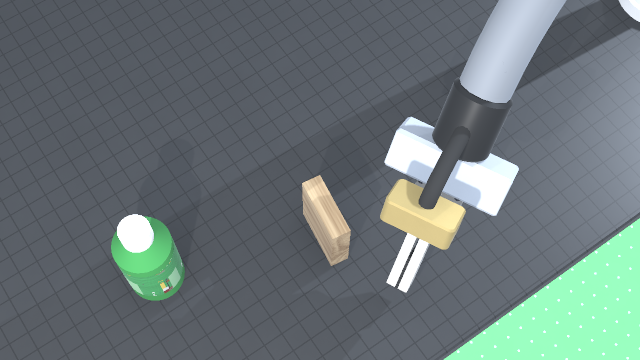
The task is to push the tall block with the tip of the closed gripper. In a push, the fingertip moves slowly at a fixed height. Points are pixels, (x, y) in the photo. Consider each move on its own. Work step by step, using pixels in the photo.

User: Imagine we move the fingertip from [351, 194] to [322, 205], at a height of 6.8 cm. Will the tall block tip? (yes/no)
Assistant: Center of mass: [325, 221]
The push is 6.8 cm up, and the edge of the base is 0.9 cm past the center of mass.
Tipping takes table friction over about 0.1, and most tables have more.
Answer: yes

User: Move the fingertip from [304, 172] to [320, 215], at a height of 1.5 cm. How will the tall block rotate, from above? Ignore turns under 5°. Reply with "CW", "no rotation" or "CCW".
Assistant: Center of mass: [325, 221]
Looking along the push, its line passes 0.1 cm left of the center of mass.
That leaves almost no lever to turn it.
Answer: no rotation
